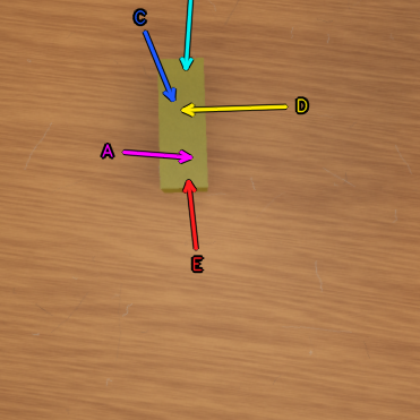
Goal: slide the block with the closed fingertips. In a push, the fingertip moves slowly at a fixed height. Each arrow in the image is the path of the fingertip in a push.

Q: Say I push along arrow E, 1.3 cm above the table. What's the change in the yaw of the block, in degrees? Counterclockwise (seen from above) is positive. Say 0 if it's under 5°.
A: 0

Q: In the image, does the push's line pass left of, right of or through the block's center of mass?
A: Through it

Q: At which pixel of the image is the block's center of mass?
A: (183, 127)

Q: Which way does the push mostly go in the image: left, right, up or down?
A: up
